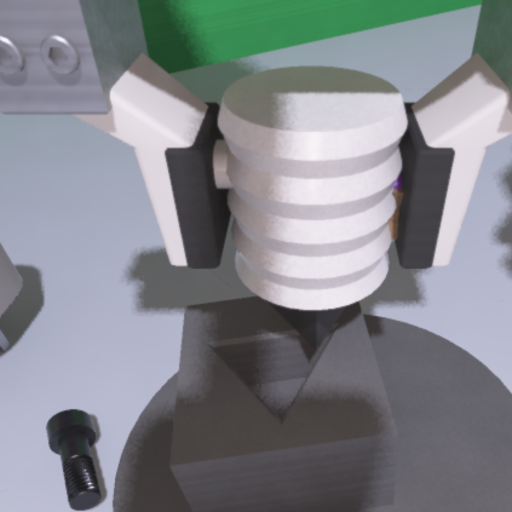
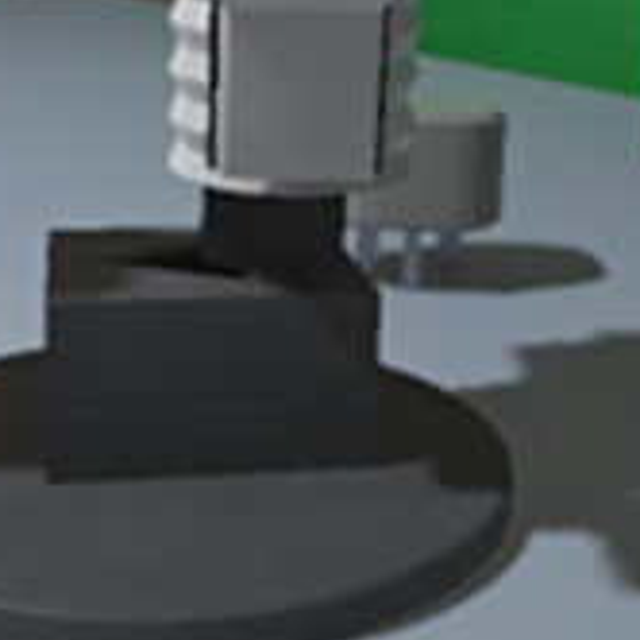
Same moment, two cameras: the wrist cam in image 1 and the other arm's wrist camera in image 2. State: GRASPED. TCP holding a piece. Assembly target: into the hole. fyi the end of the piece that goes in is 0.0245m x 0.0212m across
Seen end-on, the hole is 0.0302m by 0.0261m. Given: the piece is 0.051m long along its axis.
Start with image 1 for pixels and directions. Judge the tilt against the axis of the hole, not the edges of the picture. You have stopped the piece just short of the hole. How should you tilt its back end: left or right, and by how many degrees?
Left, 5°

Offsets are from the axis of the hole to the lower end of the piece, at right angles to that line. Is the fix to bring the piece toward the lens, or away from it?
Toward the lens, 12.9 mm.

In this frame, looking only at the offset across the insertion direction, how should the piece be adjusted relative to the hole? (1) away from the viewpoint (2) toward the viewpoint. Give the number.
2

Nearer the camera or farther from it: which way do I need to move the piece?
Nearer the camera.

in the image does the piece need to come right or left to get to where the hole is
left

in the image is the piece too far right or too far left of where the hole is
too far right

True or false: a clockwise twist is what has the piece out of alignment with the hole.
True
